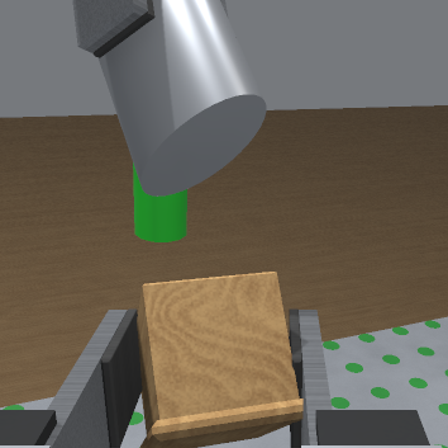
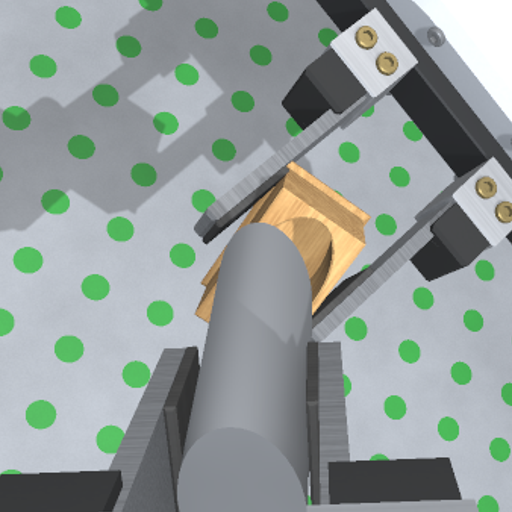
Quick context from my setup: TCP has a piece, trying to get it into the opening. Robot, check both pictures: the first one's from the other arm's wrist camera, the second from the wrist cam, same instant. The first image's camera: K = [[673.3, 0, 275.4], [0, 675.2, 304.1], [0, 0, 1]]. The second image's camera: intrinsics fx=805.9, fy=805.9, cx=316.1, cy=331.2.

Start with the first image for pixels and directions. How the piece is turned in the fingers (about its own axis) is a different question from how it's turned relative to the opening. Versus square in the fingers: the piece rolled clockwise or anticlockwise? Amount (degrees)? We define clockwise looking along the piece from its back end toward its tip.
anticlockwise, 1°

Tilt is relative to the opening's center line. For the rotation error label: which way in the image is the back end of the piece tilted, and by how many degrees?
Left, 10°

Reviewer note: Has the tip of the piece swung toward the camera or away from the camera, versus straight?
The tip has swung 9° toward the camera.

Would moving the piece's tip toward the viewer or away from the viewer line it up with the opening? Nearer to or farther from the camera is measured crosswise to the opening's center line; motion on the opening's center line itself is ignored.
away

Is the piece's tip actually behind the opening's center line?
no

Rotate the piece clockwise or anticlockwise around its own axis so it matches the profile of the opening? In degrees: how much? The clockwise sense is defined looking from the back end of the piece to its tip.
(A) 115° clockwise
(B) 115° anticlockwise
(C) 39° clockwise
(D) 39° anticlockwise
C

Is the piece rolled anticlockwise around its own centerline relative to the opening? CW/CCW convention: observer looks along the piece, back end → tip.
yes

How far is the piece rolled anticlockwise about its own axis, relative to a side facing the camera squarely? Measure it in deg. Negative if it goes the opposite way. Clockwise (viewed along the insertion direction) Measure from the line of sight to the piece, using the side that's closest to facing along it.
-33

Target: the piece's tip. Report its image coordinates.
(201, 148)

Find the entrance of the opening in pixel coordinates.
(197, 306)

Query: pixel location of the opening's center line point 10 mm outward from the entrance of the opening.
(190, 257)

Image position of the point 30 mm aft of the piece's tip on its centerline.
(158, 36)

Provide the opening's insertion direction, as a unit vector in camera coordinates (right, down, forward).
[0.17, 0.96, -0.23]

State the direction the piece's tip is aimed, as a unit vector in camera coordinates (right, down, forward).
[0.34, 0.87, -0.36]

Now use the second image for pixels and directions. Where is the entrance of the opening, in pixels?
(278, 280)

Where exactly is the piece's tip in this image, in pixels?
(266, 296)

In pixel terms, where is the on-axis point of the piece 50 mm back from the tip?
(245, 492)

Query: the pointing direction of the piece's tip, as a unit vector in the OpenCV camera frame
[0.01, -0.59, 0.81]

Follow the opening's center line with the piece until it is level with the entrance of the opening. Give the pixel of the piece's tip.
(276, 250)

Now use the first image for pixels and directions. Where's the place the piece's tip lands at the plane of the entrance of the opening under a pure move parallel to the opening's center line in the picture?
(225, 295)
